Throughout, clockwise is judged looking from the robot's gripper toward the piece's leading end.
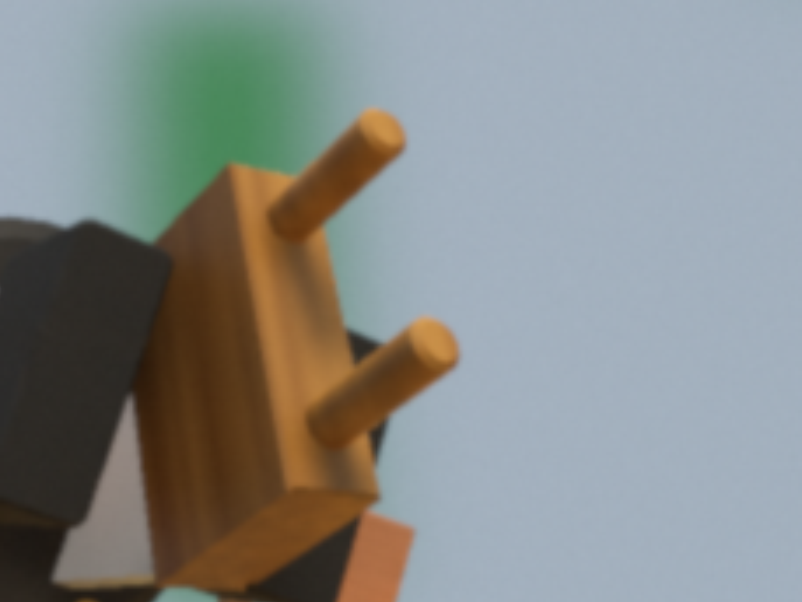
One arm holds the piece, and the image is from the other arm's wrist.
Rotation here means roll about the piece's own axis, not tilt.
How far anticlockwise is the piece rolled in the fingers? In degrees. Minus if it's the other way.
-17

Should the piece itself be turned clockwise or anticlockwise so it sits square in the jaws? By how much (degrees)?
17° anticlockwise
